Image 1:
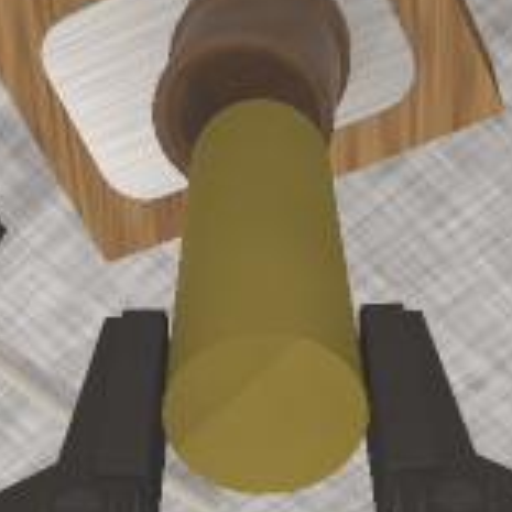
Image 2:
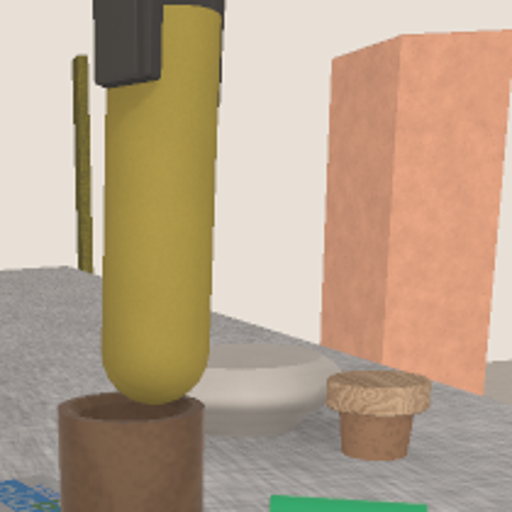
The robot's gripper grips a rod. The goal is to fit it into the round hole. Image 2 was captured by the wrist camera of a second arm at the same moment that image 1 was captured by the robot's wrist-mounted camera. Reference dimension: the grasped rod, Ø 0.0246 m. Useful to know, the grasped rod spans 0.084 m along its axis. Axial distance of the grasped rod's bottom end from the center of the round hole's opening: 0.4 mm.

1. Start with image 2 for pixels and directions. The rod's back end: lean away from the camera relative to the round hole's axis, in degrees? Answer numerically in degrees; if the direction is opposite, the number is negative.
6
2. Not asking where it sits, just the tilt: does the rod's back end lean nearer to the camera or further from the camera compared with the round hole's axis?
further
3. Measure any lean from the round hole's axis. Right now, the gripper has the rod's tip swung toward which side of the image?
Left
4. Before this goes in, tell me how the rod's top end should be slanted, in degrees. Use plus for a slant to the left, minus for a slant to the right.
+2°
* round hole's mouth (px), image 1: [242, 118]
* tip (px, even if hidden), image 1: [259, 141]
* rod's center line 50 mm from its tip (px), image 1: [262, 277]
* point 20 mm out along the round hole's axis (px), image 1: [228, 165]
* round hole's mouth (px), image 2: [129, 406]
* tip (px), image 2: [153, 403]
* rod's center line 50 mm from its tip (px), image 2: [159, 182]
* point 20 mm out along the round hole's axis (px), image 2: [128, 320]
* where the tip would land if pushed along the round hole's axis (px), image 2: [153, 405]
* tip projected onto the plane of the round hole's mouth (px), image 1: [259, 140]
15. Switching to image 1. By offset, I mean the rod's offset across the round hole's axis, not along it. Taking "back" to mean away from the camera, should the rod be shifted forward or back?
forward
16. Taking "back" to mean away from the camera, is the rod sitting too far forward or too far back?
too far back
